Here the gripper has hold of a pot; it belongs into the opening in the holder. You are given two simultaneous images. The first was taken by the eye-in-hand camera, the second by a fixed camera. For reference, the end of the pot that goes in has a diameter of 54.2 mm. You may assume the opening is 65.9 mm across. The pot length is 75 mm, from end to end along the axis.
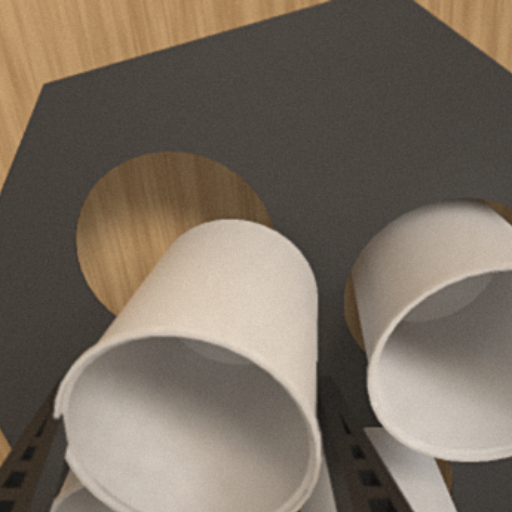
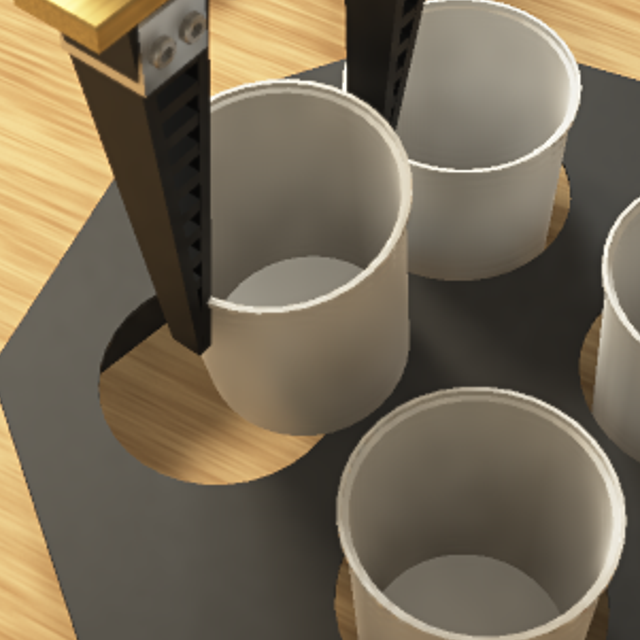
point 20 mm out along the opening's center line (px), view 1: (167, 281)
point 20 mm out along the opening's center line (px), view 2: (216, 332)
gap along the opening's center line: 3.6 mm
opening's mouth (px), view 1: (174, 254)
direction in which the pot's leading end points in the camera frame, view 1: [0.20, -0.54, 0.82]
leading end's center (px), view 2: (307, 342)
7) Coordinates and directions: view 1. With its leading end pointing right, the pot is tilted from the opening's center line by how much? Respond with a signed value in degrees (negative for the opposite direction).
7.2
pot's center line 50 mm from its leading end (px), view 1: (204, 385)
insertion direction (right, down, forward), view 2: [0.03, 0.61, 0.80]
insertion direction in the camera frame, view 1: [0.07, -0.54, 0.84]
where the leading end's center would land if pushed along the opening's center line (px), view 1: (234, 292)
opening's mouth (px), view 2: (222, 374)
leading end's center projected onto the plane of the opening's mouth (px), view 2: (308, 350)
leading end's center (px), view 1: (234, 297)
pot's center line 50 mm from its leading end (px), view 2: (286, 246)
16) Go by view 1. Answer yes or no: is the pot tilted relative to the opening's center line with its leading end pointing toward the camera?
yes
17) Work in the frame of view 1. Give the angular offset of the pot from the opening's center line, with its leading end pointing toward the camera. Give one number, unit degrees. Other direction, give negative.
1.8
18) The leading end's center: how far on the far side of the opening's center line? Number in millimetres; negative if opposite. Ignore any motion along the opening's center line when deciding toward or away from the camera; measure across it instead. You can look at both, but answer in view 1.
10.1
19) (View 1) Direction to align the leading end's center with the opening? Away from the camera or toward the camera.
toward
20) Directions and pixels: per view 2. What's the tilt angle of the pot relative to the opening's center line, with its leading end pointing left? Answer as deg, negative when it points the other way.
-4.6
